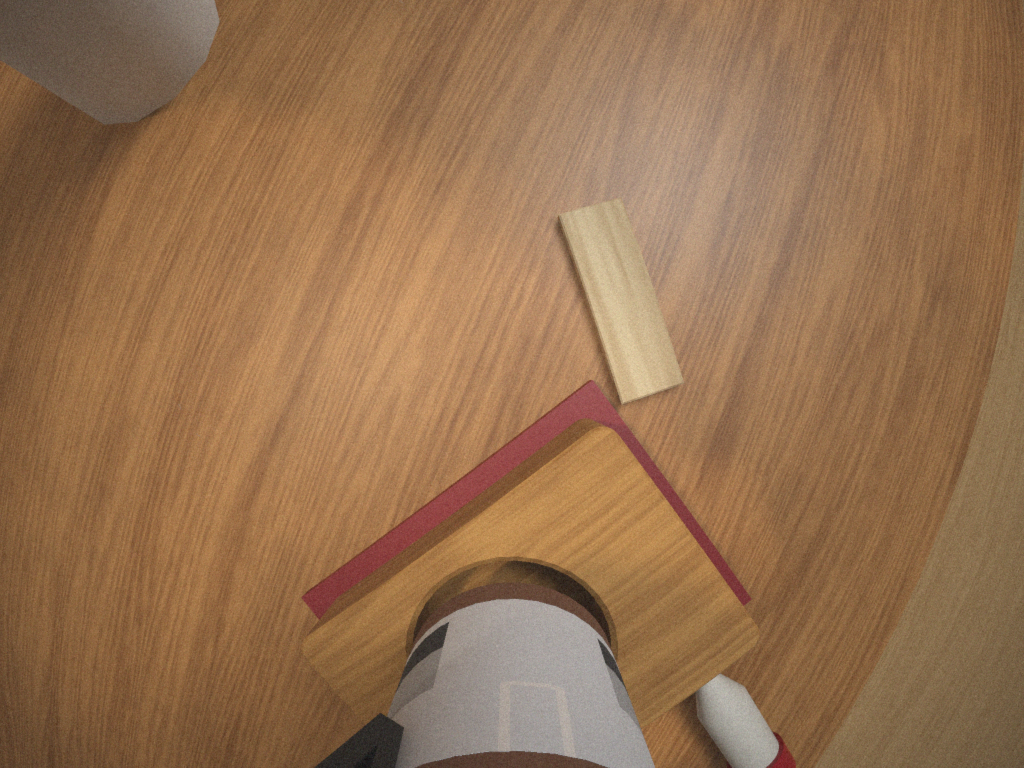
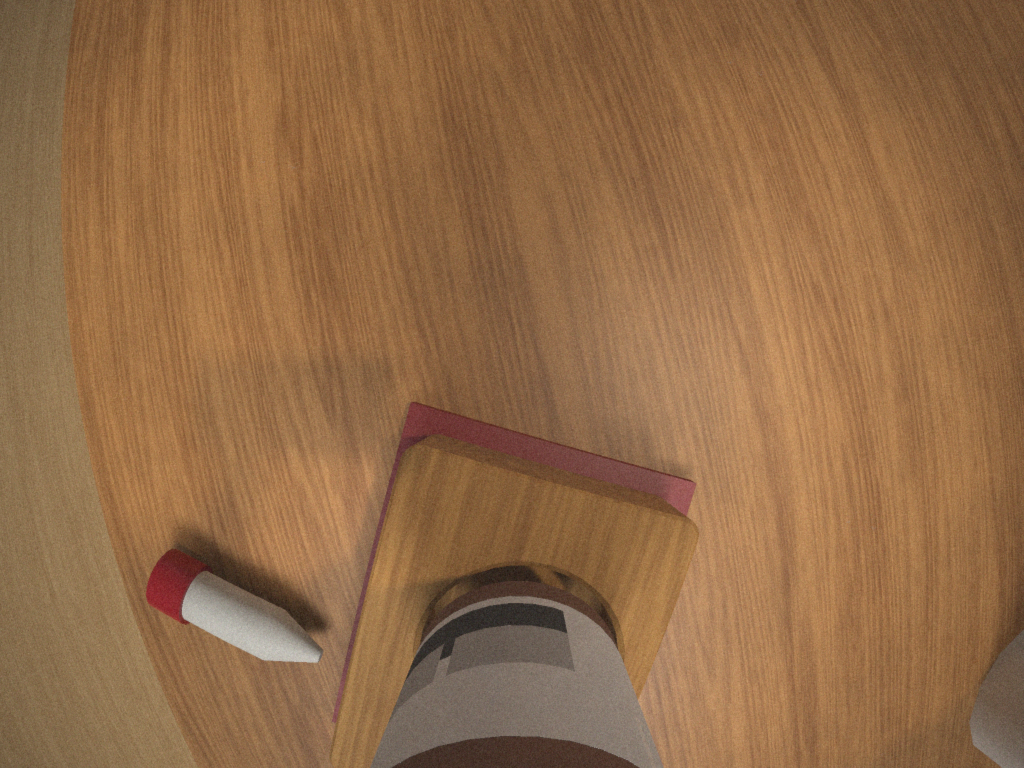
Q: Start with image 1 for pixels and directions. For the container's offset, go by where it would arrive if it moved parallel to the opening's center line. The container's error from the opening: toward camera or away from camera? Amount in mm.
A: Away from camera, 0.7 mm.
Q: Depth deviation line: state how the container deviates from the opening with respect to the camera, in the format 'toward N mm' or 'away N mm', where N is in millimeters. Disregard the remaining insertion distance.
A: away 0.7 mm
